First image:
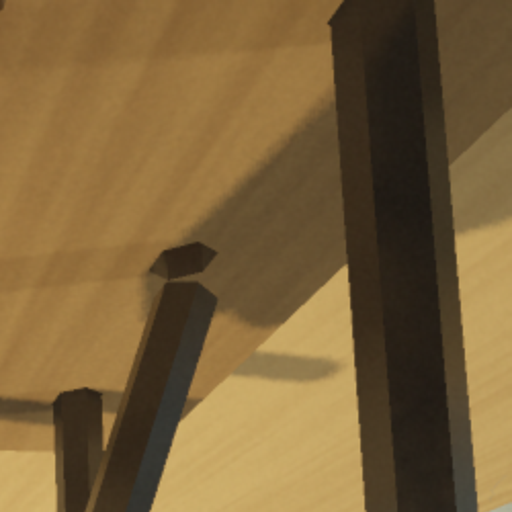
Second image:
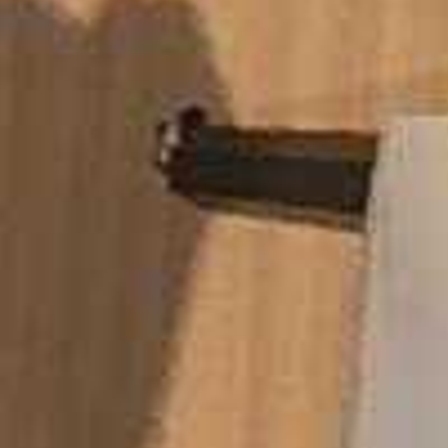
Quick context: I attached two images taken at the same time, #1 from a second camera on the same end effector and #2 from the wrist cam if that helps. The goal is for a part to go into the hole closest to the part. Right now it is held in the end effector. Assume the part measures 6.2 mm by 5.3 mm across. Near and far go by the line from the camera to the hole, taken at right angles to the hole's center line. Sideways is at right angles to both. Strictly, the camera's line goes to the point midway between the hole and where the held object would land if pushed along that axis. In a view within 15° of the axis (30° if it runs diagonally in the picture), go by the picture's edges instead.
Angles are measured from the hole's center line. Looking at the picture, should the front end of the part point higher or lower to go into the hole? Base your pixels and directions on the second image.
higher
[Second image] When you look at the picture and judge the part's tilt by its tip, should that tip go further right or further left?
The tip should go further right.
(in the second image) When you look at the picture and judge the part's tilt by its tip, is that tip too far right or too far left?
The tip is too far left.
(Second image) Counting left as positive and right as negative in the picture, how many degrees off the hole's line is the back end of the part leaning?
-18°
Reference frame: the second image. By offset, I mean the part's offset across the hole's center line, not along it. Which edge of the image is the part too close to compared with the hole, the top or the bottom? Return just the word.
bottom
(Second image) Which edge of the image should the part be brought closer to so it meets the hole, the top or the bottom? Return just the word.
top
